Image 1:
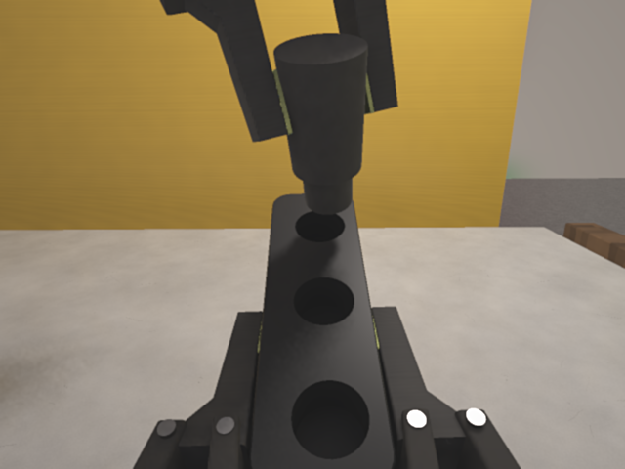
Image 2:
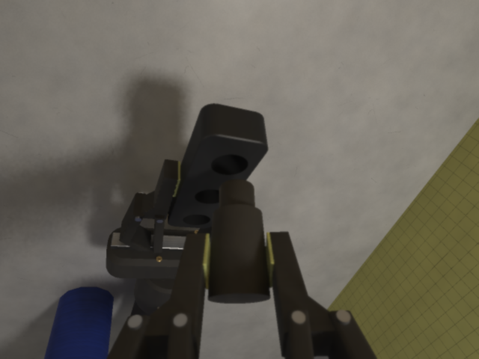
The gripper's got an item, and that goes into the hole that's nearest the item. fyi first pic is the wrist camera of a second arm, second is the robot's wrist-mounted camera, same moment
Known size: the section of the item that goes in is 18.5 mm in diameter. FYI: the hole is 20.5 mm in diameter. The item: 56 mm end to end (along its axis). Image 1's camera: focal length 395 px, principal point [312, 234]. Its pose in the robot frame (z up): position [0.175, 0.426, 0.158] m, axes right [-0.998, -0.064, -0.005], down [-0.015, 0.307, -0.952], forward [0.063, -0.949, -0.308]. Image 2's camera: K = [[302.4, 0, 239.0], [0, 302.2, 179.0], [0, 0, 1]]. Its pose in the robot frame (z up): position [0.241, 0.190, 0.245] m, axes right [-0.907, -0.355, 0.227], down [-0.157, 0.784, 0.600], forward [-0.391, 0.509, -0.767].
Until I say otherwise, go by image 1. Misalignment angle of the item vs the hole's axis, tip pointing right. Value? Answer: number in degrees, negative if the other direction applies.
2
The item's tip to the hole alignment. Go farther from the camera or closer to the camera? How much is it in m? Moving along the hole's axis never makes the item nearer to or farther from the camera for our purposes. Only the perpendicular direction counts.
0.0005 m farther
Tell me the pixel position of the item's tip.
[328, 200]
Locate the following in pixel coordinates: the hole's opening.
[319, 225]
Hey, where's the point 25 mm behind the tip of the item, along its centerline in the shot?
[325, 142]
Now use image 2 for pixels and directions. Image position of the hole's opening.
[229, 165]
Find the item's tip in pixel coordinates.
[236, 187]
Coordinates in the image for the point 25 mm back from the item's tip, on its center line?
[237, 232]
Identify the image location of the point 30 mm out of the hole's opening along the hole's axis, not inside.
[232, 215]
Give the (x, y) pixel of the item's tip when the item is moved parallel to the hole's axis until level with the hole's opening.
[235, 166]
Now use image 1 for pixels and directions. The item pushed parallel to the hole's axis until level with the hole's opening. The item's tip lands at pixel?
[328, 226]
